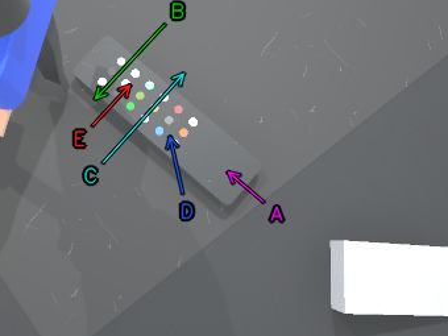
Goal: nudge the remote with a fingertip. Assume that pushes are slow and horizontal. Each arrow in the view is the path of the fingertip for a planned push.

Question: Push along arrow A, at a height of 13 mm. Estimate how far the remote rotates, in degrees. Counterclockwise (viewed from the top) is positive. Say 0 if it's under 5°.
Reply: 0
